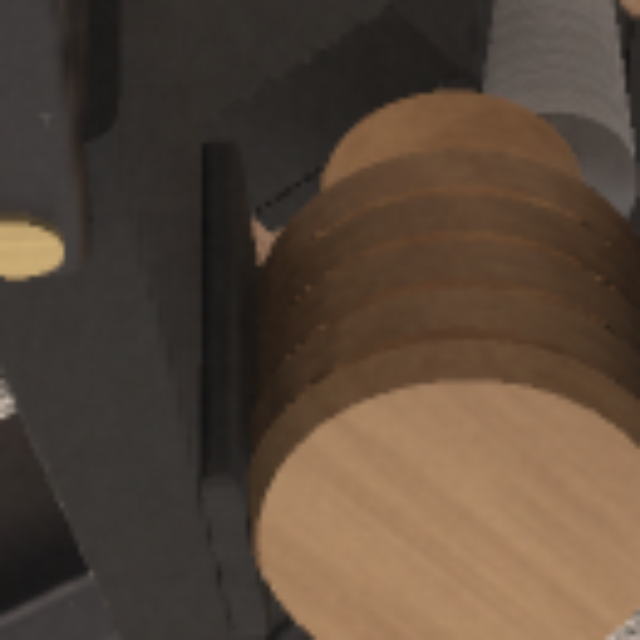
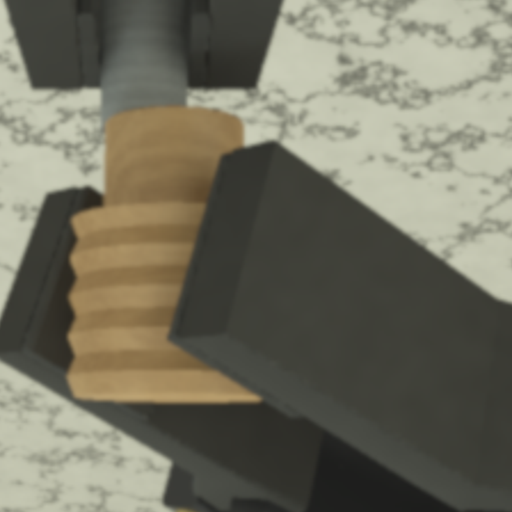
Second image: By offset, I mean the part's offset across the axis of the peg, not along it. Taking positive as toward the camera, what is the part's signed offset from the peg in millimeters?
+5.4 mm
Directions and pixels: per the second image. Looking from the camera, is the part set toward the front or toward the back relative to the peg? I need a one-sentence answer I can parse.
It is set toward the front.
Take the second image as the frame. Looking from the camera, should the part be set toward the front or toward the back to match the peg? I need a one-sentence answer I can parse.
It should be set toward the back.
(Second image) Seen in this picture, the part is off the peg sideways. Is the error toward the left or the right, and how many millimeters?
Toward the right, 3.9 mm
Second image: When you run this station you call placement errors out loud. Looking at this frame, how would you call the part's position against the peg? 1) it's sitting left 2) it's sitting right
2
